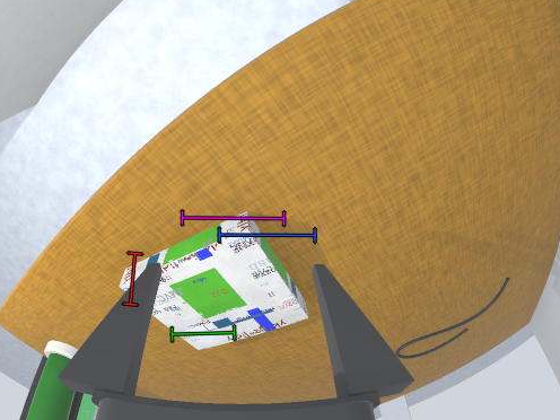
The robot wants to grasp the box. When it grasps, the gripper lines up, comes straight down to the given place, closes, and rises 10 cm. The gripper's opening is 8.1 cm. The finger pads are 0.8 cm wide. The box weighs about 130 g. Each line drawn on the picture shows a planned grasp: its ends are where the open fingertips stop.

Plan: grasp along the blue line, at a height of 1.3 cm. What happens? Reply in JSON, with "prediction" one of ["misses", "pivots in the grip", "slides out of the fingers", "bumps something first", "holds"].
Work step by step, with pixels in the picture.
Open fingertips: (219, 234) and (315, 235)
Way in: a finger hits the box at (218, 247).
Answer: {"prediction": "bumps something first"}
